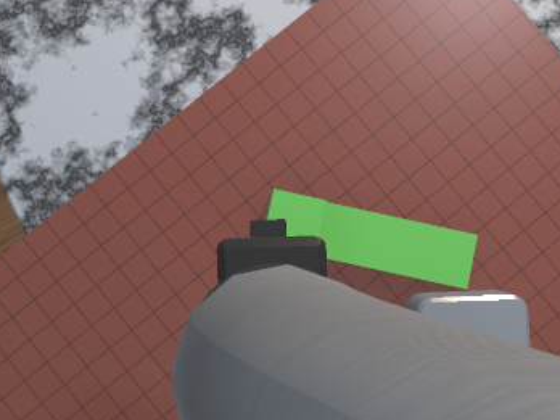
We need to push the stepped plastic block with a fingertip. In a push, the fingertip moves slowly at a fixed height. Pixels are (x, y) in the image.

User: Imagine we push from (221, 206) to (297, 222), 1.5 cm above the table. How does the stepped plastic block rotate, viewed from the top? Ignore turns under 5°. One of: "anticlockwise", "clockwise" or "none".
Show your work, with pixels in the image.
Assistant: In the image, it goes mostly right.
The center of mass is at (338, 232).
The push's line passes through the center of mass.
Pushing right, through the center of mass, slides it with almost no turn.
Answer: none
